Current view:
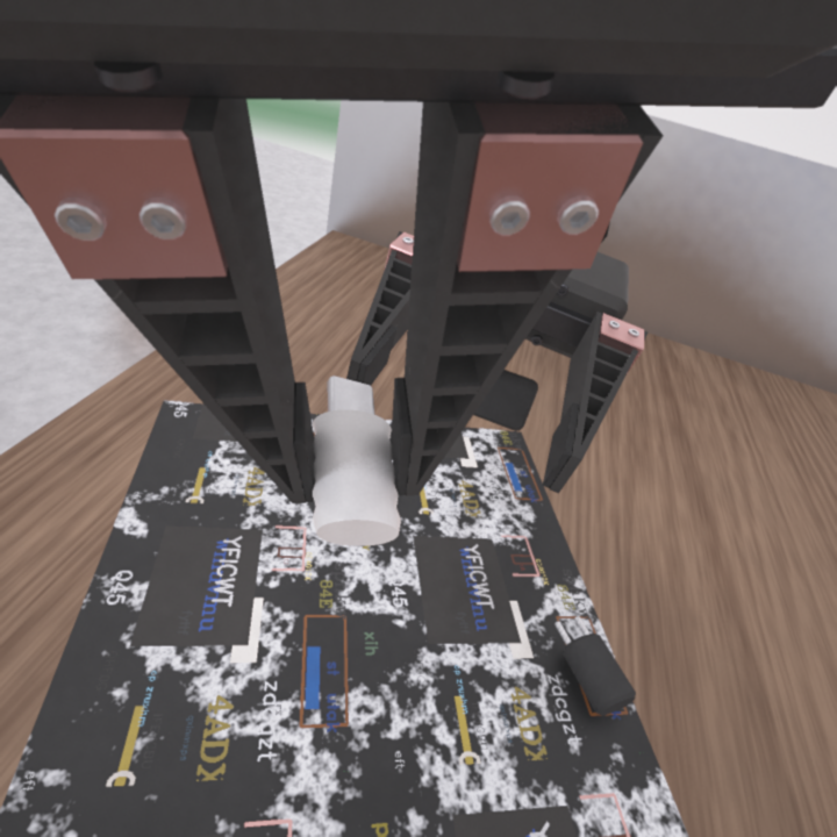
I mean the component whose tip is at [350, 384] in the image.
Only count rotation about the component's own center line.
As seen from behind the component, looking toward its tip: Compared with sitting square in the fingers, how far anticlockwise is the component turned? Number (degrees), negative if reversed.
-27
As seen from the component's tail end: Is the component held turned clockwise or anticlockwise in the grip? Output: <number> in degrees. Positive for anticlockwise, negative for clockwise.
-27
